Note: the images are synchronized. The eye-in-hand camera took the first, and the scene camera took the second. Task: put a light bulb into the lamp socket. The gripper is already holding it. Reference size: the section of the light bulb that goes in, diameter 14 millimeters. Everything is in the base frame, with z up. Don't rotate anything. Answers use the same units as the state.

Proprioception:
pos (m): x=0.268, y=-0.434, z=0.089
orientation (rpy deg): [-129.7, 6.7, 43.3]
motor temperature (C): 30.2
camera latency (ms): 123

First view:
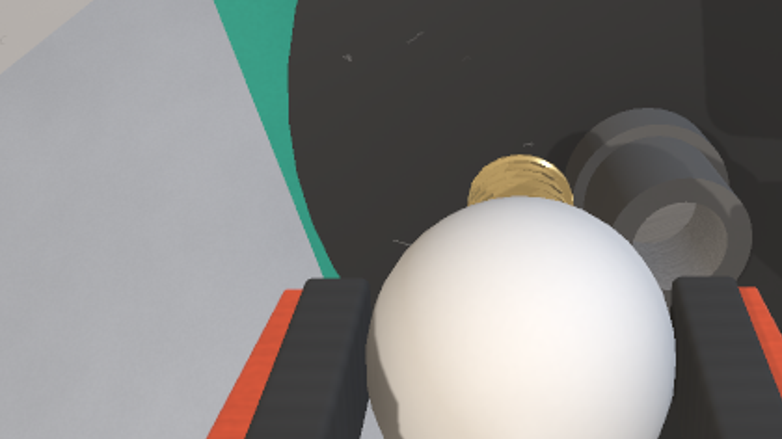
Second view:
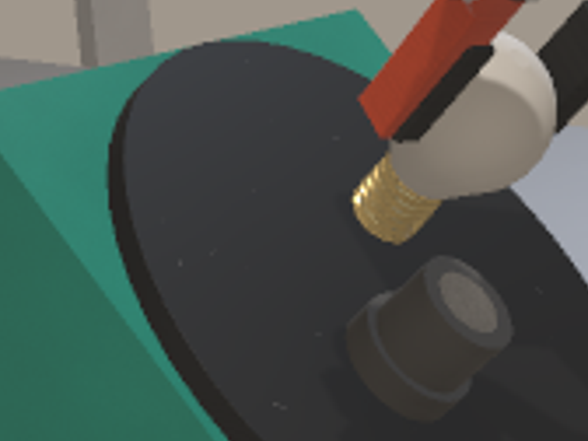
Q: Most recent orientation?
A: [-129.7, 6.7, 43.3]
